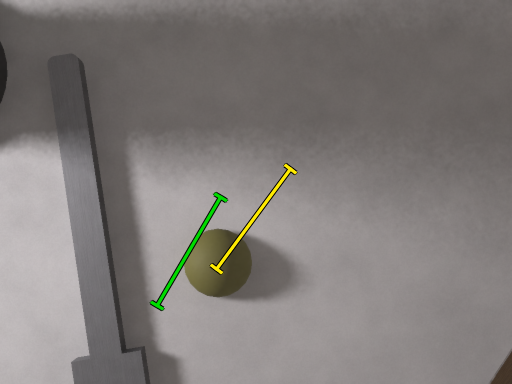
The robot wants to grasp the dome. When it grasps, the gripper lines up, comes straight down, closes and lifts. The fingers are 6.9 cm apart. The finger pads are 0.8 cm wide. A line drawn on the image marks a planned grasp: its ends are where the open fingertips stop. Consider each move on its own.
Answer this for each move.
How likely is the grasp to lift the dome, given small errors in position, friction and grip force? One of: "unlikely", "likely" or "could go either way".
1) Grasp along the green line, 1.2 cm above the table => unlikely
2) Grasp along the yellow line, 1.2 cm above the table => unlikely
